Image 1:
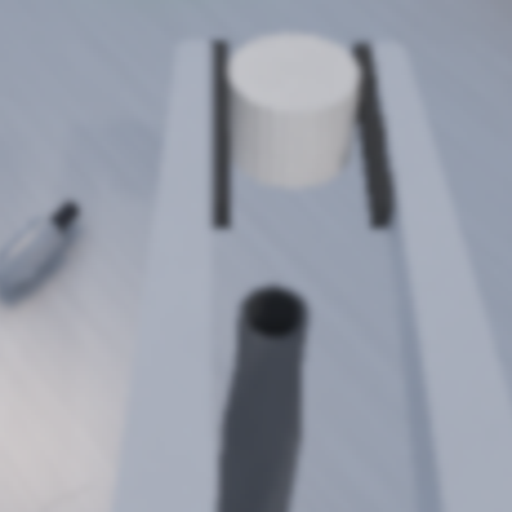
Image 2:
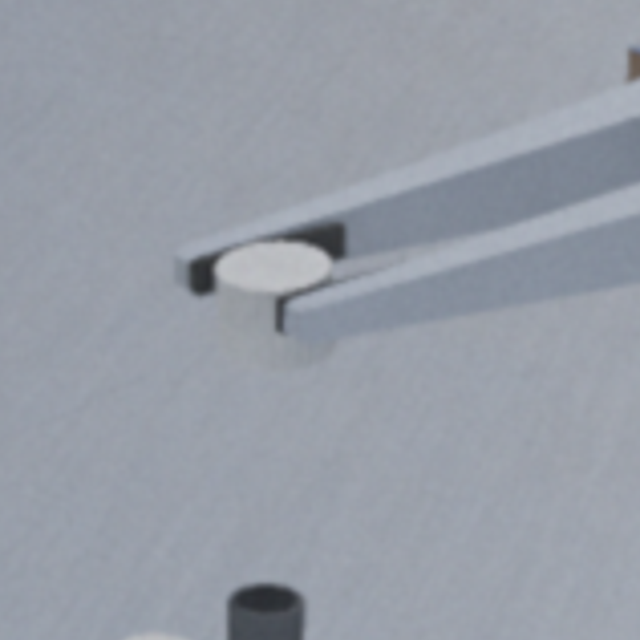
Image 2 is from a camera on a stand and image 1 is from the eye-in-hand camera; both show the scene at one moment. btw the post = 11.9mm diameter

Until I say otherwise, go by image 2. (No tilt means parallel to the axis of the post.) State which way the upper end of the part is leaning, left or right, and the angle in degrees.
Left, 3.9 degrees

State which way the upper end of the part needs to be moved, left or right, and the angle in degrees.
Right, 3.9 degrees

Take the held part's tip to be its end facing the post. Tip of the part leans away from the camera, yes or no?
Yes

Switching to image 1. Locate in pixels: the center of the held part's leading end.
(290, 146)

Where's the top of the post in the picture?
(273, 313)

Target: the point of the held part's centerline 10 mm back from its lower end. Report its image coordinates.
(293, 89)

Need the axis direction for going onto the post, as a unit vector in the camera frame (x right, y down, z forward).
[0.00, 0.73, 0.69]

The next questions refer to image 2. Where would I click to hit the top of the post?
(266, 599)

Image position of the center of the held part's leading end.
(277, 346)

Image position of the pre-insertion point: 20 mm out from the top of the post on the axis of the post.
(269, 479)

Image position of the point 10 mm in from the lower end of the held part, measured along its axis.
(274, 284)

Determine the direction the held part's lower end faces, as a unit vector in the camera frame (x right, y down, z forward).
[0.01, 0.86, 0.52]

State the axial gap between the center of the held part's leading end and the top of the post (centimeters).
4.1 cm

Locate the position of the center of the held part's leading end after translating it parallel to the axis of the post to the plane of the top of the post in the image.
(271, 597)

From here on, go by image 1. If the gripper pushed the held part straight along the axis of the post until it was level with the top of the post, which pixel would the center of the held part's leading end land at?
(274, 317)
